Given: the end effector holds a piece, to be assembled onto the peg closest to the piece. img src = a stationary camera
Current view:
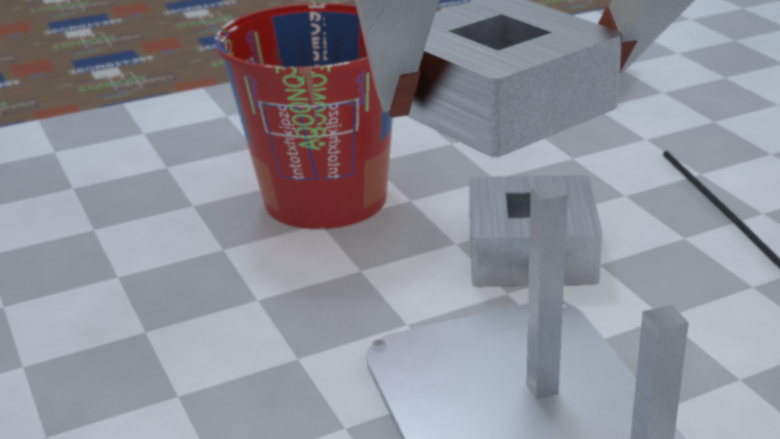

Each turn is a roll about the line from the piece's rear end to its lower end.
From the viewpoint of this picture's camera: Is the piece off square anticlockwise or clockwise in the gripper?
anticlockwise

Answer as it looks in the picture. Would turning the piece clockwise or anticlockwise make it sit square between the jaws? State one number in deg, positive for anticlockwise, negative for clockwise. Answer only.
-21

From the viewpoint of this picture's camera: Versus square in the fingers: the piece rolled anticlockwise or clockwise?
anticlockwise

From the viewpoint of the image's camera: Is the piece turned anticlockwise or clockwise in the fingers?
anticlockwise
